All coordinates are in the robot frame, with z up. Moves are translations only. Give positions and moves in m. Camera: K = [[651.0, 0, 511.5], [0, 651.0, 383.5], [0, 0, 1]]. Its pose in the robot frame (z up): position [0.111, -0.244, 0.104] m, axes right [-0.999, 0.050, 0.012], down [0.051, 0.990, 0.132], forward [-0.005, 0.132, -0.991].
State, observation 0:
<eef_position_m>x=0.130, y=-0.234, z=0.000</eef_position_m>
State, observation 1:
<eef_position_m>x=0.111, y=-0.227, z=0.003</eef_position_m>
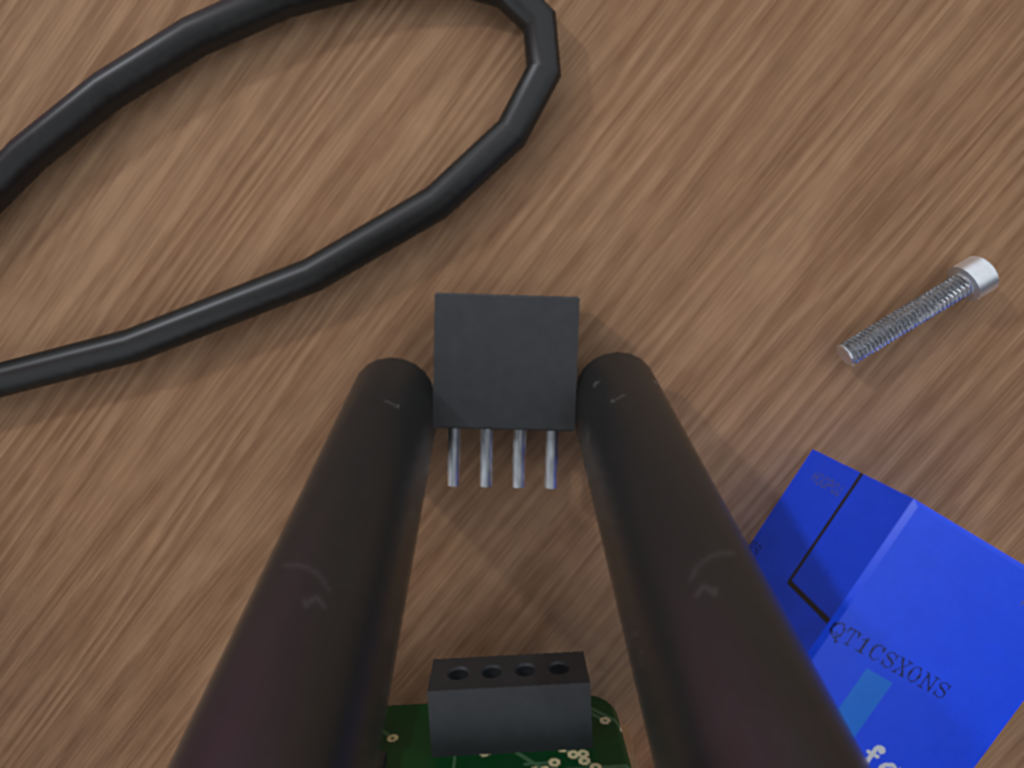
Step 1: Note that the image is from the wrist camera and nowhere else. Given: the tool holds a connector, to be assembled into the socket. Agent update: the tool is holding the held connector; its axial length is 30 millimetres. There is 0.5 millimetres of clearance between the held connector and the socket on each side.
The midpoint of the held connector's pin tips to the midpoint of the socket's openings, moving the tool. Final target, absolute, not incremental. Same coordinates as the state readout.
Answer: x=0.111, y=-0.200, z=0.010
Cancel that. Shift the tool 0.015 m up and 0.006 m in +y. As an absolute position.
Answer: x=0.111, y=-0.221, z=0.018
